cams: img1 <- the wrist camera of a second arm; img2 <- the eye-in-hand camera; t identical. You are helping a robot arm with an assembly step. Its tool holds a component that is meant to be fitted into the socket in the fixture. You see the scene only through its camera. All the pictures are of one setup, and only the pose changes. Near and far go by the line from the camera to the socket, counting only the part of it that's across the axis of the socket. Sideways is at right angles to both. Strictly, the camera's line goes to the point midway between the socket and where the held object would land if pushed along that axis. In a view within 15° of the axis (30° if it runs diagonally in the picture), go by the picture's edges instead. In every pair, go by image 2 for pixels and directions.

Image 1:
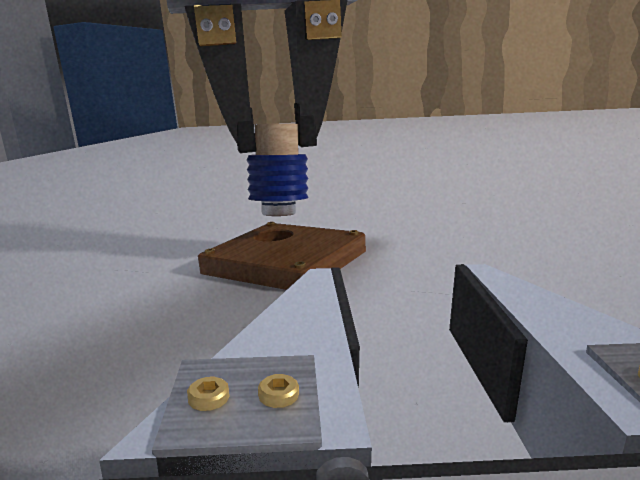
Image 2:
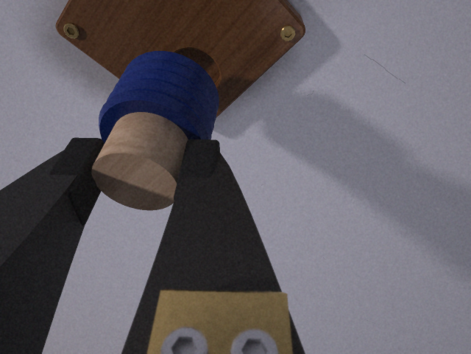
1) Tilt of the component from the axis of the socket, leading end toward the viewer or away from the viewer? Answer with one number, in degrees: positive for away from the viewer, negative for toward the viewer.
-7

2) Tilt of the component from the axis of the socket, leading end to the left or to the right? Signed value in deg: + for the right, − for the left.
2

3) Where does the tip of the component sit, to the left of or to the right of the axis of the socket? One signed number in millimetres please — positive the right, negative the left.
-4.8

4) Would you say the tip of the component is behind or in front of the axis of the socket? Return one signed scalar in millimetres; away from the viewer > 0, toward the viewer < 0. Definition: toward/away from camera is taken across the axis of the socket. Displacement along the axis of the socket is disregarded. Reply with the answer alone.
-2.0

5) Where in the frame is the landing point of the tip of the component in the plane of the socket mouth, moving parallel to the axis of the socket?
x=181, y=67

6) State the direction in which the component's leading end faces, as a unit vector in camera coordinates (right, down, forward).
[0.11, -0.74, 0.66]

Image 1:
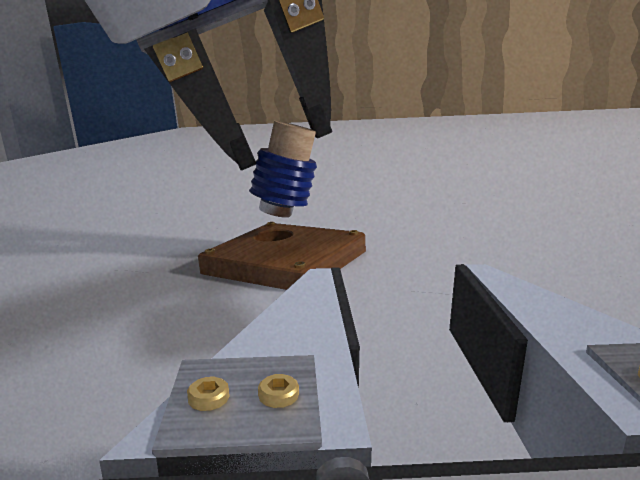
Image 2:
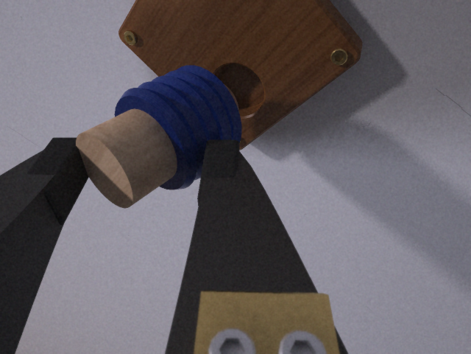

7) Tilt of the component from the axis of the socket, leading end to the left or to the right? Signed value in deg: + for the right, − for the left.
16

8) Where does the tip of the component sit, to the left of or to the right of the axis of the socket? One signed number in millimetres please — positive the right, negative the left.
-2.2

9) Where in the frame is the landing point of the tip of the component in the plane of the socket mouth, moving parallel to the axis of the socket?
x=231, y=88

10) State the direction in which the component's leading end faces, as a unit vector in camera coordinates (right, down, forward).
[0.61, -0.50, 0.62]
